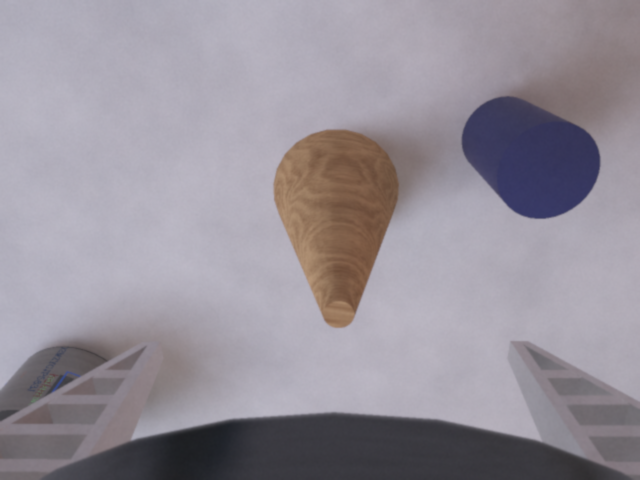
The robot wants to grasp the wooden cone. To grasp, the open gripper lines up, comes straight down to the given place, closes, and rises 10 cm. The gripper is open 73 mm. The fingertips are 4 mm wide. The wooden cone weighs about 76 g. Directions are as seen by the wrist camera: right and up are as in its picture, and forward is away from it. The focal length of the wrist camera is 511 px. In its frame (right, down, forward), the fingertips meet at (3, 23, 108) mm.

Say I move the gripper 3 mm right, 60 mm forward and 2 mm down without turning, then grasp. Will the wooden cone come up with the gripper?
No
